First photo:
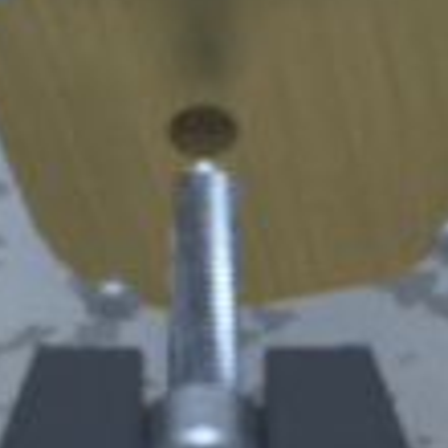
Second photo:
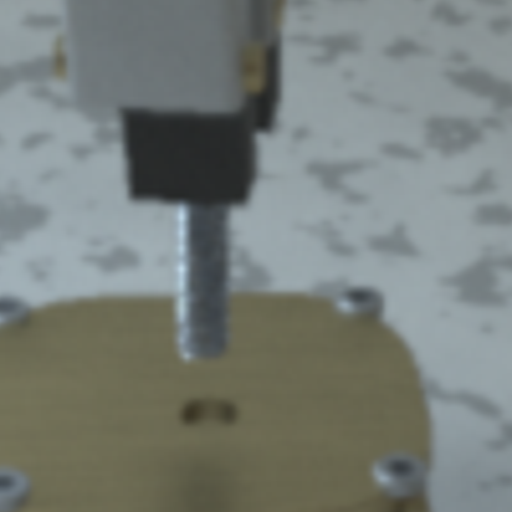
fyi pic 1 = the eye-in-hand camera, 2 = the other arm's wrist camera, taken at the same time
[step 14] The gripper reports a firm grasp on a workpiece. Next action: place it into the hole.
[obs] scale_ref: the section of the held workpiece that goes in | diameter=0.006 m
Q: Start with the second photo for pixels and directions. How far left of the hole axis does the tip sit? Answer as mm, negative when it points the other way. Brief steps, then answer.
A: Tip at [203, 347], hole at [209, 414]
Gap along the axis ≈ 9.1 mm
Pushed straight in, it lands at [202, 412]
Its miss has a component of 6.9 px left
Scale that way ≈ 8.58 px/mm
Offset = 6.9 / 8.58 = 0.8 mm
=> +0.8

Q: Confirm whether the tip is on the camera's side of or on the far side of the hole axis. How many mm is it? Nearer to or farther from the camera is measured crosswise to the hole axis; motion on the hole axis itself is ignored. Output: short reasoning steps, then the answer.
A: The second photo: tip at [203, 347], hole at [209, 414]
The first photo: tip at [204, 186], hole at [203, 131]
Let g be the gap along the axis, d the offset away from the second photo's camera, and s the offset to the right in the second photo
s ≈ -0.8 mm
In the second photo it looks 7.6 mm out along the axis: 0.83 g + 0.56 d = 7.6
In the first photo it looks 0.1 mm across the axis (right is positive): 0.99 d + 0.16 s = 0.1
Solving: g = 9.0 mm, d = 0.2 mm
=> 0.2 mm to the far side
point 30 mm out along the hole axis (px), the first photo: [203, 361]
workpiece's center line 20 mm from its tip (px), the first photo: [203, 344]
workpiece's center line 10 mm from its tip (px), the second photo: [203, 272]
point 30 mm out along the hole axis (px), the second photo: [213, 188]
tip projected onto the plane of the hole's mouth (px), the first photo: [204, 125]

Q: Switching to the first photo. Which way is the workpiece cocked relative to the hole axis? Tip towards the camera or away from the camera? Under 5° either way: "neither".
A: neither

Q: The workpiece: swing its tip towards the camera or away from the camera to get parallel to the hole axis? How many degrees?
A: 1° towards
